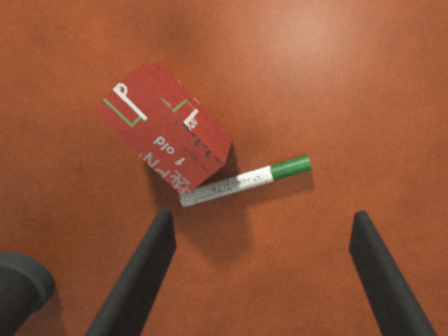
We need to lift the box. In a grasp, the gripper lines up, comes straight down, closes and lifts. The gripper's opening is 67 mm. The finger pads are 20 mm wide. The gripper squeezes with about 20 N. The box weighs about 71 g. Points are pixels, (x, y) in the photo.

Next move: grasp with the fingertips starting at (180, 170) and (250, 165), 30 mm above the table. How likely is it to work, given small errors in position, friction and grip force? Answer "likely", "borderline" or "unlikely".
unlikely
